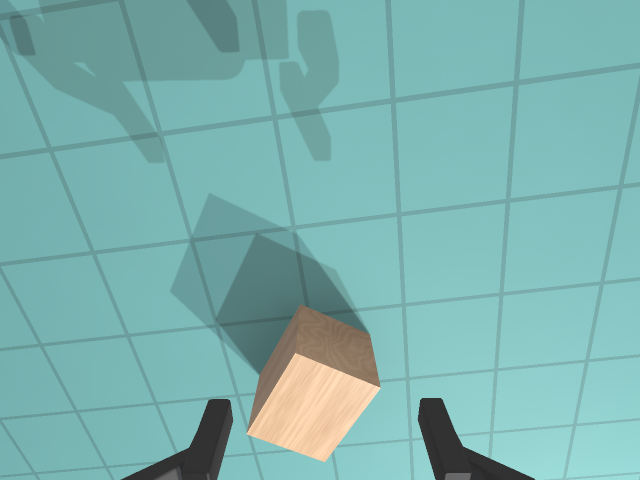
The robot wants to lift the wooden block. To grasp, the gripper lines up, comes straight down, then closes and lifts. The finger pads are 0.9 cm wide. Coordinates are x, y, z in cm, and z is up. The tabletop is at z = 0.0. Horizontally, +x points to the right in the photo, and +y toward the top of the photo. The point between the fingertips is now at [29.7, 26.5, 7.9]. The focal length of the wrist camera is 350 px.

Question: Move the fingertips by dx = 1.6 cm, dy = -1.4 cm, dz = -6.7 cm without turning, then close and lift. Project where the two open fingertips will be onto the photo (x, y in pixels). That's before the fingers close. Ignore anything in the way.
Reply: [290, 331] and [414, 330]

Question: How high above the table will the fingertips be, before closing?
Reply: 1.2 cm

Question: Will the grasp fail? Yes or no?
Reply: Yes
